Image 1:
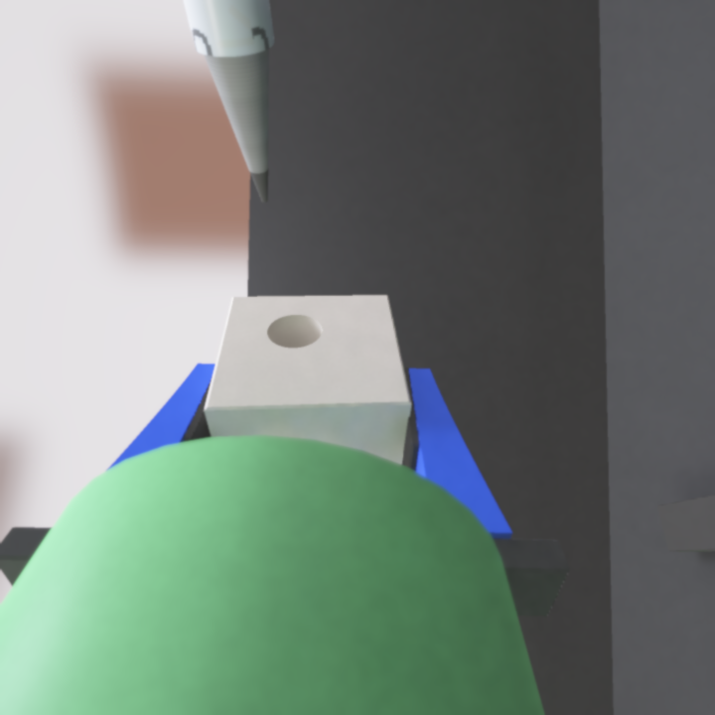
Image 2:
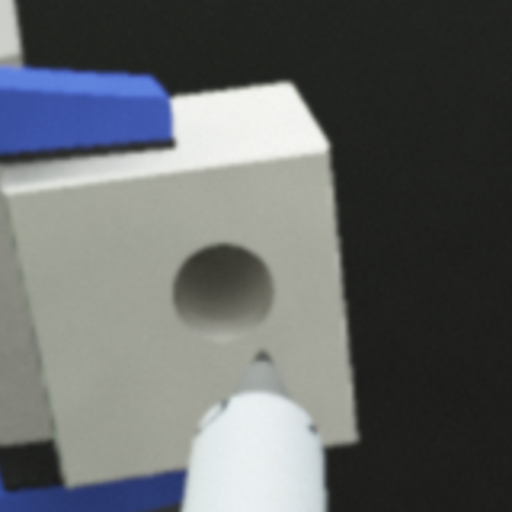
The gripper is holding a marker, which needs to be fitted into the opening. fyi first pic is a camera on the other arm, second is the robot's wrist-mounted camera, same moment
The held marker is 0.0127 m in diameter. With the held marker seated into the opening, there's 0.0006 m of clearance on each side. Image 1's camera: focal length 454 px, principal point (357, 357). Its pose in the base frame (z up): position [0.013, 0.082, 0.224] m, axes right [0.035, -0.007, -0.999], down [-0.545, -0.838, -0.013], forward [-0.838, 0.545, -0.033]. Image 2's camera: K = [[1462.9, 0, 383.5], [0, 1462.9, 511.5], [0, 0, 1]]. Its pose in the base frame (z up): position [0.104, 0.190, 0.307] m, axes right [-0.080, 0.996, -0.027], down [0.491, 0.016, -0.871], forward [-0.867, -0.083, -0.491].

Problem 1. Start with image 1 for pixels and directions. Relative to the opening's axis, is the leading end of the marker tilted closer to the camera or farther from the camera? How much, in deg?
farther, 7.4°
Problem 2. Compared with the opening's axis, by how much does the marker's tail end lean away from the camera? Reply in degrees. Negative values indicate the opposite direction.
-7.4
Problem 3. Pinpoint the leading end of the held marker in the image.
(264, 200)
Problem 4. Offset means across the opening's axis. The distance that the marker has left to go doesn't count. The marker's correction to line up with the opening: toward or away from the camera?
Toward
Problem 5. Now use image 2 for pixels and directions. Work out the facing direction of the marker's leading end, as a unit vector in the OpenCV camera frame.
[-0.06, -0.44, 0.89]
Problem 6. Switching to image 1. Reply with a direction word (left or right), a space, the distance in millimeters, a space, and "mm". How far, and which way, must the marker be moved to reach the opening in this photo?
right 4.2 mm
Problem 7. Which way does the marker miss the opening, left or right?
left
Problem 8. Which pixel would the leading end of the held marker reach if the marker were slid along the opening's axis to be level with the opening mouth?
(277, 326)
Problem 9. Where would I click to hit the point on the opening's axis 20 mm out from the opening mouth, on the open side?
(289, 260)
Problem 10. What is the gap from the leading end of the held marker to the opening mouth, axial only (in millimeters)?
33.0 mm
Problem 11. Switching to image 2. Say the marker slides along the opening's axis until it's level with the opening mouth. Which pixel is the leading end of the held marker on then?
(232, 260)
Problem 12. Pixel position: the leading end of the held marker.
(263, 355)
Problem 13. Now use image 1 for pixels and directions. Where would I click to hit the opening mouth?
(294, 330)
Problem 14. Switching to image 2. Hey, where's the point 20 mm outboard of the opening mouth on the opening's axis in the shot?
(240, 349)
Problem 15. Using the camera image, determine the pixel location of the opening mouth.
(223, 292)
